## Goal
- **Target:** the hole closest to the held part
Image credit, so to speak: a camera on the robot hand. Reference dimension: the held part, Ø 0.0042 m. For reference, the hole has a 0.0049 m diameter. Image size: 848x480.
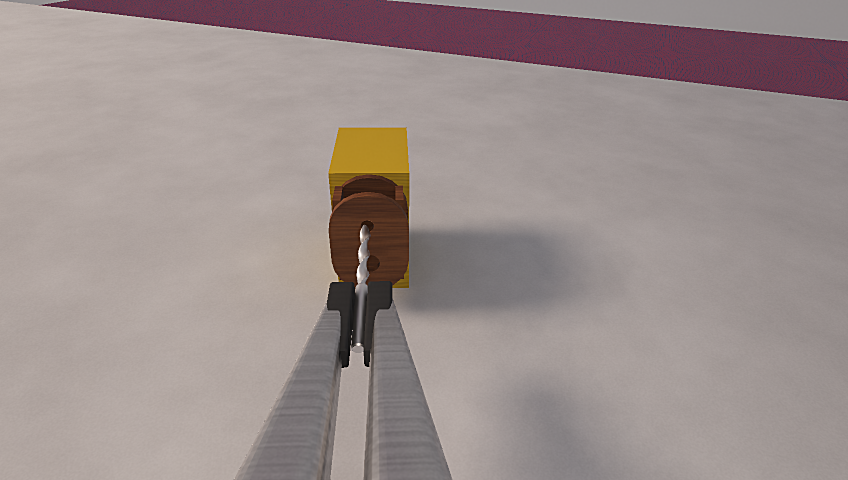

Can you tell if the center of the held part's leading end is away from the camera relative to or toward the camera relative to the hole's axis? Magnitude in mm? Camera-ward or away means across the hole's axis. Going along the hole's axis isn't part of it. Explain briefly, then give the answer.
Leading end at (365, 228), hole at (367, 226)
Gap along the axis ≈ 1.4 mm
Pushed straight in, it lands at (366, 227)
Its miss has a component of 0.8 px away from the camera
Scale that way ≈ 2.25 px/mm
Offset = 0.8 / 2.25 = 0.4 mm
Final answer: away, 0.4 mm

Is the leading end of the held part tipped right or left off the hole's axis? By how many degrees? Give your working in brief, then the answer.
Leading end at (365, 228)
50 mm back along its center line: (359, 330)
If it were straight, that would be at (358, 320)
The difference has a component of 1.5 px right
At about 3.41 px/mm, that's 1.5 / 3.41 = 0.4 mm
Its tail end leans asin(0.4 / 50) = 0° that way
Final answer: 0°

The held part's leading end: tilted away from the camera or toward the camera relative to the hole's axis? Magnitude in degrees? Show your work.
Leading end at (365, 228)
50 mm back along its center line: (359, 330)
If it were straight, that would be at (358, 320)
The difference has a component of 10.0 px away from the camera
At about 2.5 px/mm, that's 10.0 / 2.5 = 4.0 mm
Its tail end leans asin(4.0 / 50) = 5° that way, so its leading end points toward the camera
Final answer: toward, 5°

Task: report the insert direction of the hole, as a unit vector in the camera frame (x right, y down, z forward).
[-0.05, -0.56, 0.83]

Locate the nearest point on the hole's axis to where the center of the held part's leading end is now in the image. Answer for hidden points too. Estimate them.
(367, 228)
